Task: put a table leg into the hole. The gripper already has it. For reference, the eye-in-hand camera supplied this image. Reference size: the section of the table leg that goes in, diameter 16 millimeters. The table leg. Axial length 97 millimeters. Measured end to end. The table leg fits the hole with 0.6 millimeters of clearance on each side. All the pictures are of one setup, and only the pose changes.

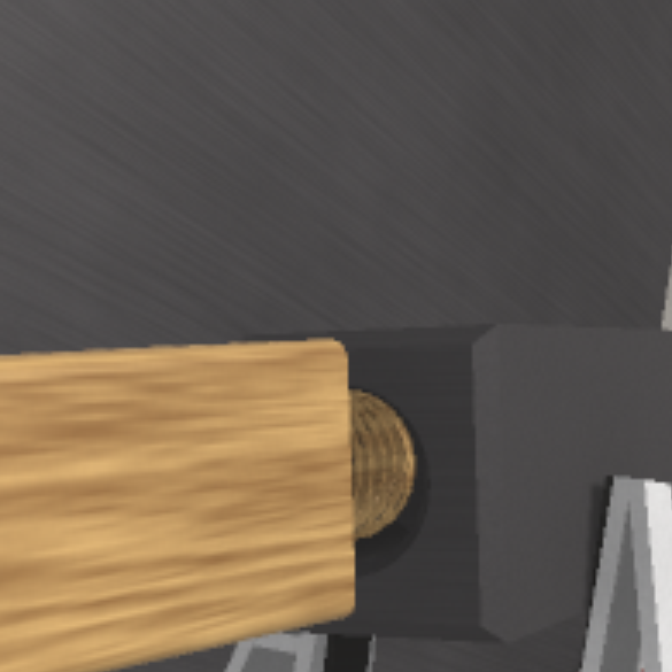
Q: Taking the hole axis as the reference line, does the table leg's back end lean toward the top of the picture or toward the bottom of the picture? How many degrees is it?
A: 0 degrees

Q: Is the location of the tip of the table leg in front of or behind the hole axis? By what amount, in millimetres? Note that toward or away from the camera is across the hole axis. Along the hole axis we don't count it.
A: 1.6 mm in front

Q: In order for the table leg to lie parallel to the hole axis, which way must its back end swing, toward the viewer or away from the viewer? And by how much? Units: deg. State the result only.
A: 0 degrees

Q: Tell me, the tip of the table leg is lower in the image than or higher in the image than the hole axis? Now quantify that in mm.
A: 1.8 mm higher

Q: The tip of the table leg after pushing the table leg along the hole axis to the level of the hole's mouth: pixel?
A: [355, 462]

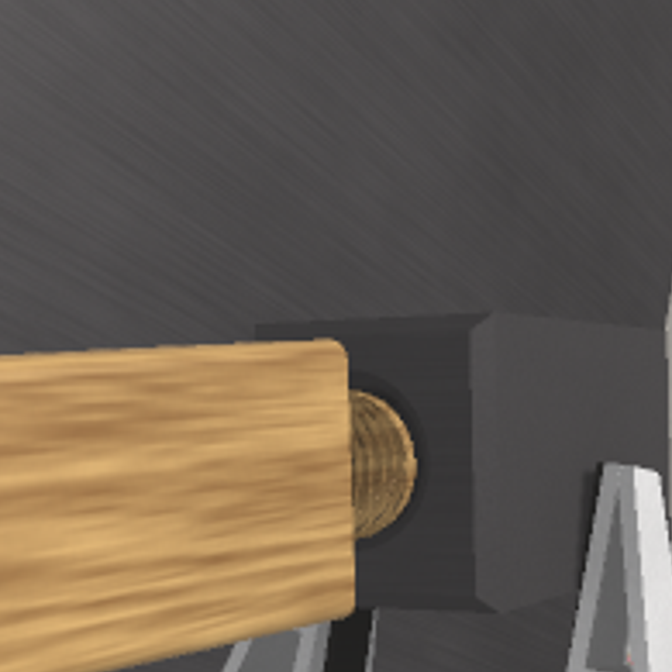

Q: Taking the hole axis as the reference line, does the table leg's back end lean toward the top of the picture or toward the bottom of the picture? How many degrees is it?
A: 1 degree down

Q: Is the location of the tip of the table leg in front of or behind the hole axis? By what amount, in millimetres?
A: 5.9 mm in front

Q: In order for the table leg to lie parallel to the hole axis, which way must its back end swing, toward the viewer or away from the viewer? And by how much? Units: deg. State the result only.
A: 0 degrees

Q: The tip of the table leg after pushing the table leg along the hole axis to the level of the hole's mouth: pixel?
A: [394, 460]

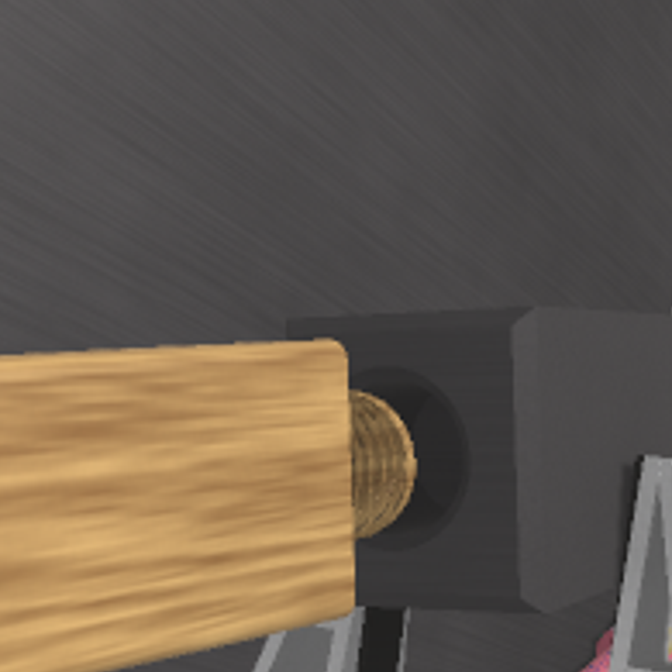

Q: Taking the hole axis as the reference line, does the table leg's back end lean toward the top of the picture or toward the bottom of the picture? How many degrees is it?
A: 0 degrees

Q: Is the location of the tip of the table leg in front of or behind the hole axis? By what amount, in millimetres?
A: 0.0 mm

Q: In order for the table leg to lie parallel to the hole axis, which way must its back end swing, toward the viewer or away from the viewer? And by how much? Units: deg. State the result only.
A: 0 degrees

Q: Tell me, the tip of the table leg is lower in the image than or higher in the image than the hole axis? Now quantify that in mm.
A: 0.0 mm

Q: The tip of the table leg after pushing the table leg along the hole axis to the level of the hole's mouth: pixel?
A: [387, 459]

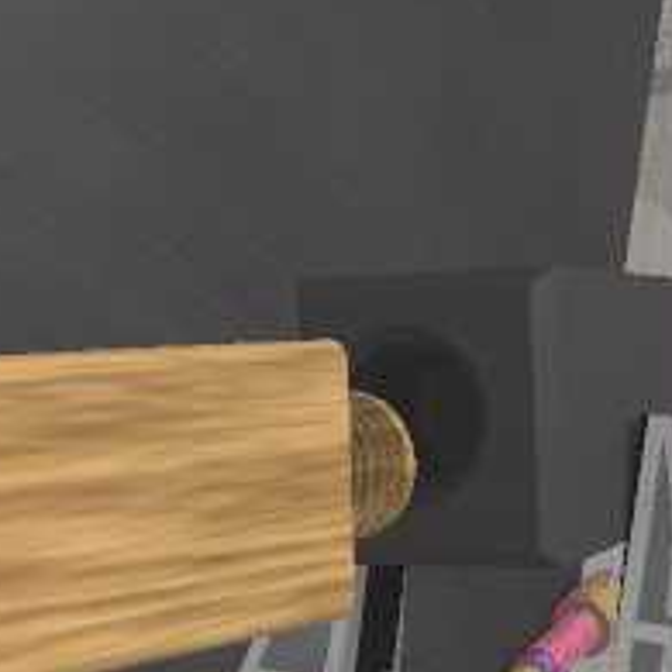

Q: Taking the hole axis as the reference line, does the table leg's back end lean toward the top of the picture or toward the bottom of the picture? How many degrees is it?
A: 1 degree up

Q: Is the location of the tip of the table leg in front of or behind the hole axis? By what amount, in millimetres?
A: 2.2 mm behind

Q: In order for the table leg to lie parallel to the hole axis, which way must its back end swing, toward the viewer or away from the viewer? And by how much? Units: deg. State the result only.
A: 3 degrees toward

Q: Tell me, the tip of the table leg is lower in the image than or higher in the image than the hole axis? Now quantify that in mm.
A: 4.0 mm lower

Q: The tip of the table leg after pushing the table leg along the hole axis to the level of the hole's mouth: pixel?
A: [391, 456]

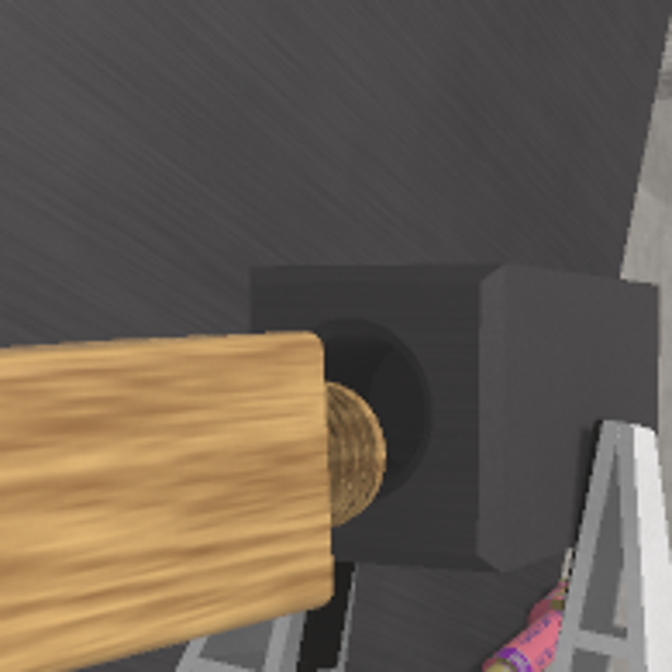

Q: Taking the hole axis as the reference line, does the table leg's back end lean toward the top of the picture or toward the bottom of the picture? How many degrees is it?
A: 1 degree down

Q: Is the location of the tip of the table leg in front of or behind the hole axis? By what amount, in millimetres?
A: 1.1 mm behind

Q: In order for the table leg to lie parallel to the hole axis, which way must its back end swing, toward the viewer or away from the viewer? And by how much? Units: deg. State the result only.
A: 0 degrees

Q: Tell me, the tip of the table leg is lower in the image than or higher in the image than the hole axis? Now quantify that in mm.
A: 4.1 mm lower

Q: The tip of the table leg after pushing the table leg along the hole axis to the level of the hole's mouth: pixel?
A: [342, 450]
